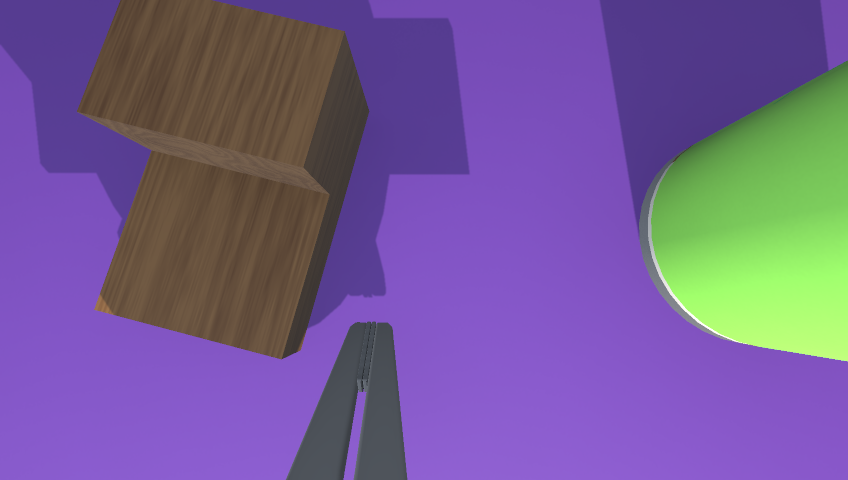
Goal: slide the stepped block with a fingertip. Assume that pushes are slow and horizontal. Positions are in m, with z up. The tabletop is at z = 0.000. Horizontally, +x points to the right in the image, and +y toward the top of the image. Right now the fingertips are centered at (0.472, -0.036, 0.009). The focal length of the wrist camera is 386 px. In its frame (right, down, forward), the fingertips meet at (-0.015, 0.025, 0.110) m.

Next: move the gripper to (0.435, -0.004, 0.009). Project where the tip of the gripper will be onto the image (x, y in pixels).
(251, 217)

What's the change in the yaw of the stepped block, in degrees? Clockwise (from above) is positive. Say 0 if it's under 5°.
26
